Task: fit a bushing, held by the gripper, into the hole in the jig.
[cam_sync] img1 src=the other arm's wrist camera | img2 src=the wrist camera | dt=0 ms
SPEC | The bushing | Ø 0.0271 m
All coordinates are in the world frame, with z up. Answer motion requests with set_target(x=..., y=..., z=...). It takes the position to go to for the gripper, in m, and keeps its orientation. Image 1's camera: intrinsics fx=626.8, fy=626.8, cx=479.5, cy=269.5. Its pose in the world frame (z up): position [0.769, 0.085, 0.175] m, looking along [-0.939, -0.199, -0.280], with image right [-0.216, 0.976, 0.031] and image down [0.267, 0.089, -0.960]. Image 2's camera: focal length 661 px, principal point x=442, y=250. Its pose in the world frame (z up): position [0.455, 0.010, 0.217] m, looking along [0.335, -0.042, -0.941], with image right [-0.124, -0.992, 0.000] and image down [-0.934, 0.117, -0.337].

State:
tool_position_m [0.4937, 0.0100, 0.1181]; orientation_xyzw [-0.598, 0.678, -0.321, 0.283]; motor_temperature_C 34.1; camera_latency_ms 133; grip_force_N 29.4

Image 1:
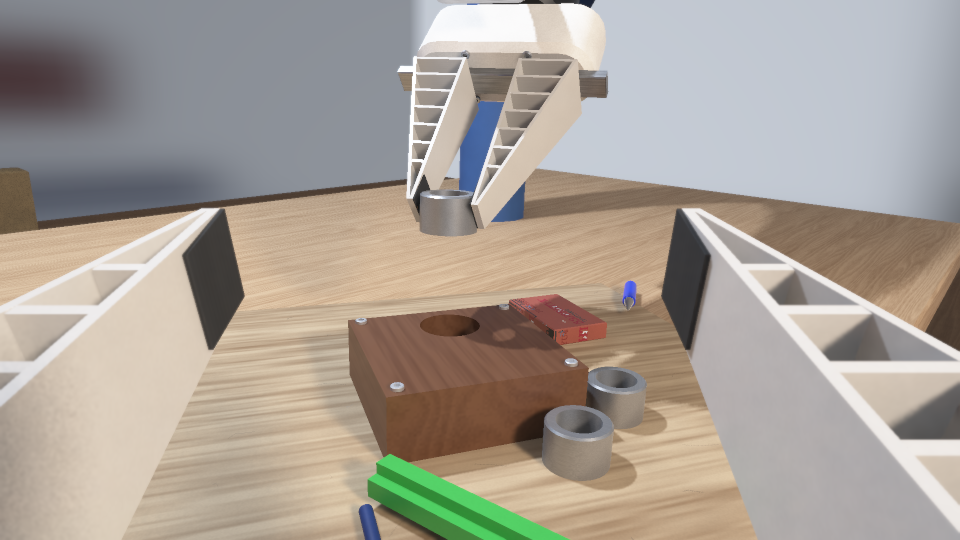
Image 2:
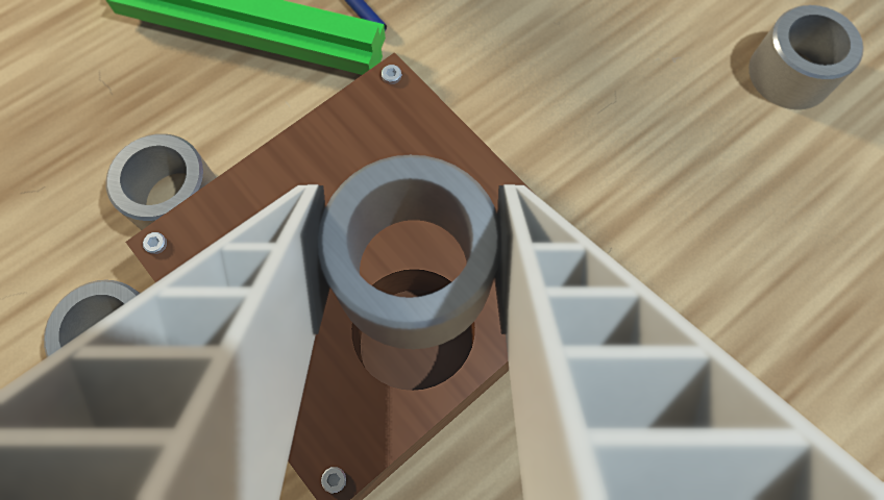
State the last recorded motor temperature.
34.1 C
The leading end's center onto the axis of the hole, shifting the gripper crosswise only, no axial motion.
set_target(x=0.4948, y=0.0118, z=0.1181)
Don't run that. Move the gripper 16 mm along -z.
set_target(x=0.4937, y=0.0100, z=0.1021)
